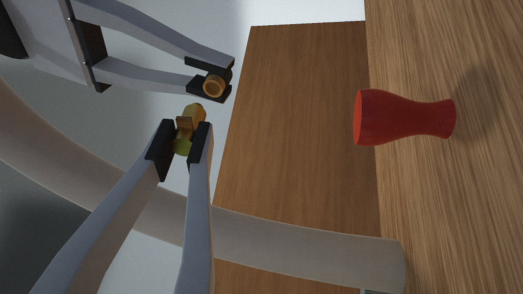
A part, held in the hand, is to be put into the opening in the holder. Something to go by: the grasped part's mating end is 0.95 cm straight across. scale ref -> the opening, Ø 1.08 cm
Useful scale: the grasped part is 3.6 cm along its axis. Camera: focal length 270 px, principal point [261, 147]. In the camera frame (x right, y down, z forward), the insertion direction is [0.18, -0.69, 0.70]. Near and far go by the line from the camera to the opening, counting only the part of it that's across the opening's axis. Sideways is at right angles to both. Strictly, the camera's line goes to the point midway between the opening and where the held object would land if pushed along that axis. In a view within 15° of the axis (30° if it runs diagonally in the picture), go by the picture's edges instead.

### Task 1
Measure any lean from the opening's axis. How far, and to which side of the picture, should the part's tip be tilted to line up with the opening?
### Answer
7° to the right
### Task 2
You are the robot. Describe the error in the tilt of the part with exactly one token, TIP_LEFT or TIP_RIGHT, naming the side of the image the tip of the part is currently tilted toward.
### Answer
TIP_LEFT
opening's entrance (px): [212, 88]
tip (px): [197, 107]
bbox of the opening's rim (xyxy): [205, 82, 220, 95]
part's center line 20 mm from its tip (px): [189, 127]
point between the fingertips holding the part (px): [188, 132]
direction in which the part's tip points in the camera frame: [0.05, -0.71, 0.70]
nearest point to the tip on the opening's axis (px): [201, 107]
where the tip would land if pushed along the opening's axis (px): [208, 88]
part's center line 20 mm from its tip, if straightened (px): [185, 127]
